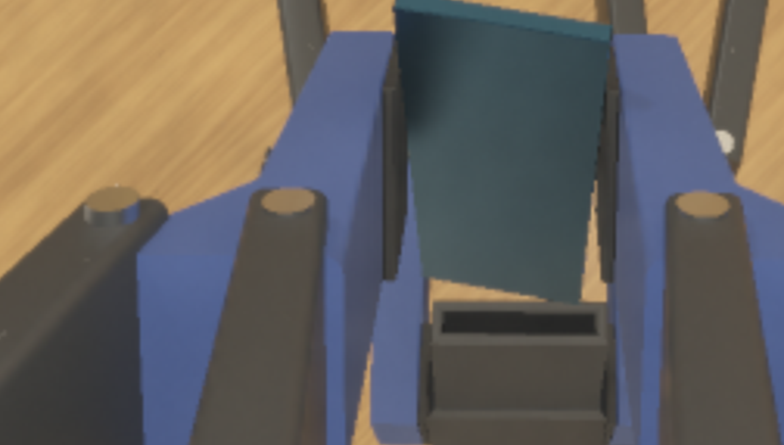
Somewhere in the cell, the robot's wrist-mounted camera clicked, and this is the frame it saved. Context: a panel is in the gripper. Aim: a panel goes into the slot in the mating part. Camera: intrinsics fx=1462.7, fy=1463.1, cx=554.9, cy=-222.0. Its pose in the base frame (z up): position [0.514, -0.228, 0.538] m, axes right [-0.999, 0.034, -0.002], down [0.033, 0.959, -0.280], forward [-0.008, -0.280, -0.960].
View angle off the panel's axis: 20.5°
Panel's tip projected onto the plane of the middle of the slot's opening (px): [501, 338]
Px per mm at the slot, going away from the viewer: 6.4
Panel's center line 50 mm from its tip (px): [502, 126]
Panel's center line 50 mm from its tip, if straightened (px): [503, 121]

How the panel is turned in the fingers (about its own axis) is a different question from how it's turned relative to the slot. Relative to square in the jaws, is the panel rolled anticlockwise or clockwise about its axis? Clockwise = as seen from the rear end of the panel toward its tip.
Clockwise

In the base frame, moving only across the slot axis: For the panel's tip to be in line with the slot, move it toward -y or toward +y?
-y

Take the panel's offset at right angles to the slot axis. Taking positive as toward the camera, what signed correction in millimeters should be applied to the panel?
-2.7 mm

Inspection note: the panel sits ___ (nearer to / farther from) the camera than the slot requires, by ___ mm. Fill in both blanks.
Nearer to, 2.7 mm
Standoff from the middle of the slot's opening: 22.2 mm

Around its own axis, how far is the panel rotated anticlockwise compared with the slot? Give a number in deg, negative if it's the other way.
-9.8
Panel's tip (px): [502, 284]
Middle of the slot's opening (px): [519, 321]
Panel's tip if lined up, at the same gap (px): [521, 266]

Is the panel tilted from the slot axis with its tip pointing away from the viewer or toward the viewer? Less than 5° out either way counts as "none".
none

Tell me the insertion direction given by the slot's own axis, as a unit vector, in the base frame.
[0.05, 0.40, -0.91]
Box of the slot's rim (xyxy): [442, 310, 596, 333]

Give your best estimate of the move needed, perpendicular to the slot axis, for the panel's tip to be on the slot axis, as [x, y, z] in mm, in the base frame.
[-2.8, -2.3, -1.2]
